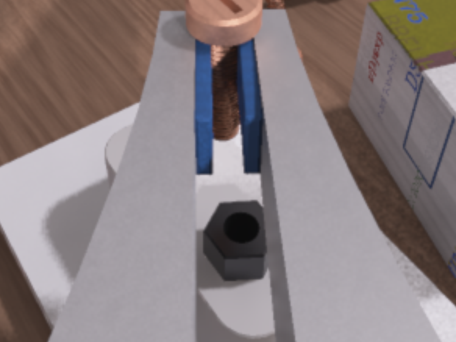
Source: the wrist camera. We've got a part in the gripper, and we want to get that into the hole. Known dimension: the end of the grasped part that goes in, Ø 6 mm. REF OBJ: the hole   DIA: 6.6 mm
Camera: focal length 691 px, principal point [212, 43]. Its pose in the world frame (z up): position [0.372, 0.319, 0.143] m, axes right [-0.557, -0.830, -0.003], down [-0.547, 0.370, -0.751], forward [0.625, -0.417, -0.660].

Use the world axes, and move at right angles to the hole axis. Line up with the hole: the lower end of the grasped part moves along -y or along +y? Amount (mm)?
2 mm +y
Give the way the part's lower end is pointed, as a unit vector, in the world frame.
[0.00, 0.00, -1.00]
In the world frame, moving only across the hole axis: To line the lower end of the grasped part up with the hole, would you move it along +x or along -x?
-x
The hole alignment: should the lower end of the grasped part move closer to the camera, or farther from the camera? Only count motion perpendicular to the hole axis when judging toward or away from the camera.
closer
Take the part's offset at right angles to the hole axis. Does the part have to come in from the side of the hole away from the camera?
Yes
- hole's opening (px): [241, 227]
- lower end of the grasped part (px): [222, 129]
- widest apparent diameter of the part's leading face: 33 px
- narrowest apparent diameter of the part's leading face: 25 px
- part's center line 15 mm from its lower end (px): [223, 66]
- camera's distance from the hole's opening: 12.9 cm
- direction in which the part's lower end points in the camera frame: [0.00, 0.75, 0.66]
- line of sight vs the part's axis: 42 degrees
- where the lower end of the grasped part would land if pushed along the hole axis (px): [221, 188]
